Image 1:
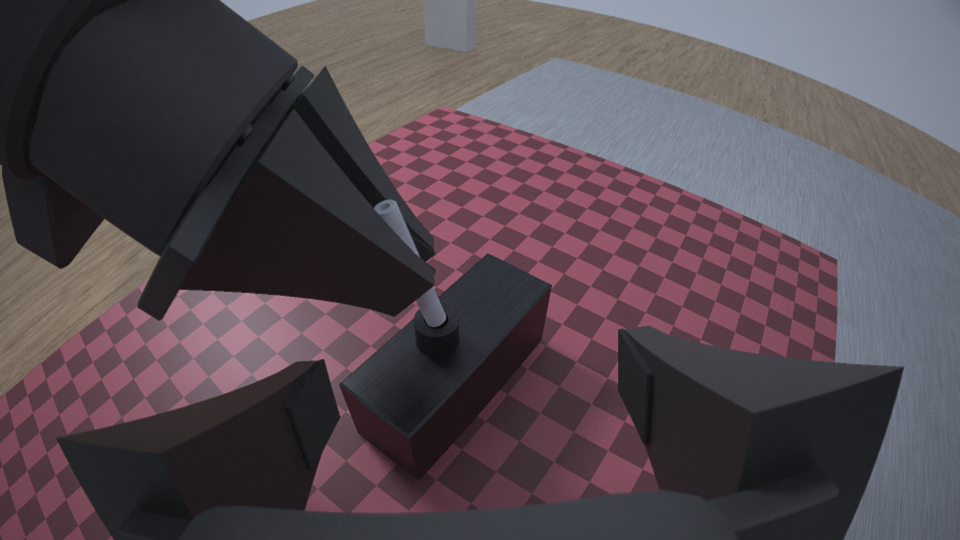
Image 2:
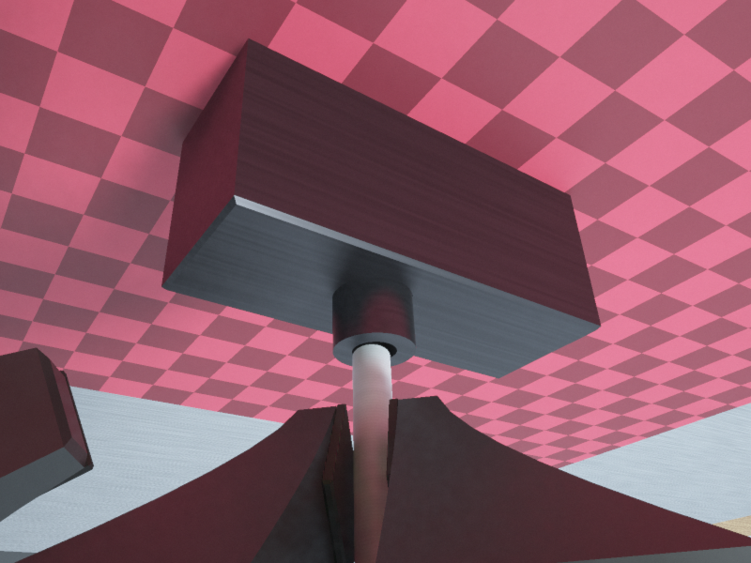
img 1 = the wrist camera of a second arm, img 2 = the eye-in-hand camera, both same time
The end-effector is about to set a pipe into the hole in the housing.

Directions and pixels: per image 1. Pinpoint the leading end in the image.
(436, 318)
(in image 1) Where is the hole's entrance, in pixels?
(436, 319)
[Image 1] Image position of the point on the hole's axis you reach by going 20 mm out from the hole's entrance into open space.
(433, 274)
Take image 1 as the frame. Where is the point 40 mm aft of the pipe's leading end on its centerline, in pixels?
(391, 222)
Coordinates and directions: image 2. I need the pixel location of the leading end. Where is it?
(371, 356)
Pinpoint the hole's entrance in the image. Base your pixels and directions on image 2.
(374, 351)
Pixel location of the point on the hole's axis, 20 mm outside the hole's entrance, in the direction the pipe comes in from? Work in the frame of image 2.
(378, 463)
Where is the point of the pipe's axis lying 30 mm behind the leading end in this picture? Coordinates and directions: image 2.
(376, 515)
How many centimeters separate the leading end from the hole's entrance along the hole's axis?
0.10 cm
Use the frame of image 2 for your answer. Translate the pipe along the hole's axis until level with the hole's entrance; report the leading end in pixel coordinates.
(371, 351)
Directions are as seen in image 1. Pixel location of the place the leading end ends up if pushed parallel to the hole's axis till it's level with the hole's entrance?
(436, 320)
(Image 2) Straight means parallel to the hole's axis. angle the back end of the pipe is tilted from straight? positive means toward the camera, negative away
+15°
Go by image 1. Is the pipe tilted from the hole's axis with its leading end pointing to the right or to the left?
Right
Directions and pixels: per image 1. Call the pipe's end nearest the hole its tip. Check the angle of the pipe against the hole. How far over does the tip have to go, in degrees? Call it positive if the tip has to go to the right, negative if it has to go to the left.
-15°
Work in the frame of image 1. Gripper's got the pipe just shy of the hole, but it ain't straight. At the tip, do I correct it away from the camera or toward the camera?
Away
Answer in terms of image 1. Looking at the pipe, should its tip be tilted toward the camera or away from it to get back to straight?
away
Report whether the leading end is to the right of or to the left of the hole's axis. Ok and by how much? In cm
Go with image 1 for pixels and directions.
0.00 cm
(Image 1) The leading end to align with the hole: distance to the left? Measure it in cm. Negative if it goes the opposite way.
0.00
